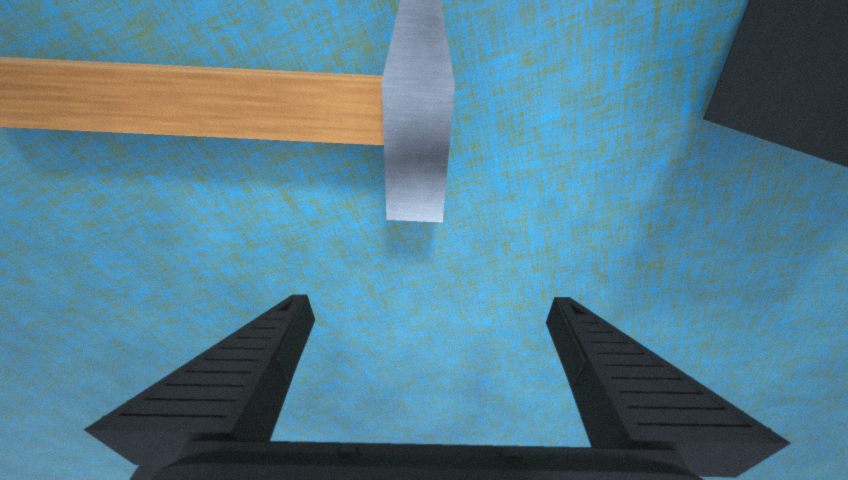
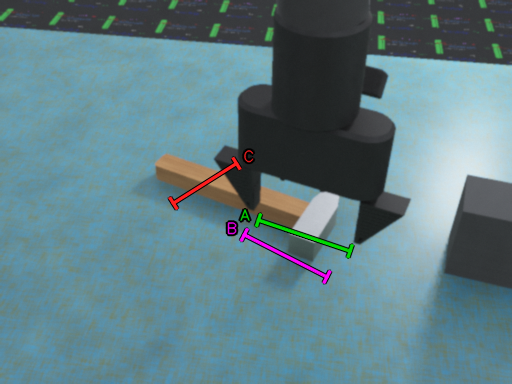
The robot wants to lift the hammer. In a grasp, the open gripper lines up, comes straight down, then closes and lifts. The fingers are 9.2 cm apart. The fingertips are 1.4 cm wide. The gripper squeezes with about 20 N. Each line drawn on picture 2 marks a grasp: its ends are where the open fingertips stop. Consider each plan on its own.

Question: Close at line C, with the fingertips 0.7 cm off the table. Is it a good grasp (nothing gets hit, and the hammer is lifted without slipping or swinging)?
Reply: No

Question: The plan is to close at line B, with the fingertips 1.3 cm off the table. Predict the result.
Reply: The fingers miss it, and close on air.
